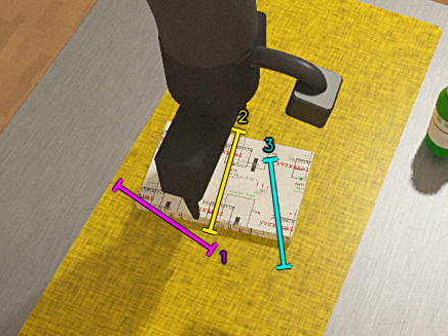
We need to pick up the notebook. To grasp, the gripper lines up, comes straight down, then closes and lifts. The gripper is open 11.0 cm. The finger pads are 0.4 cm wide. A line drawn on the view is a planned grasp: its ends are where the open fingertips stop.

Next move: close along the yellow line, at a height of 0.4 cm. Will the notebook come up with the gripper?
Yes.
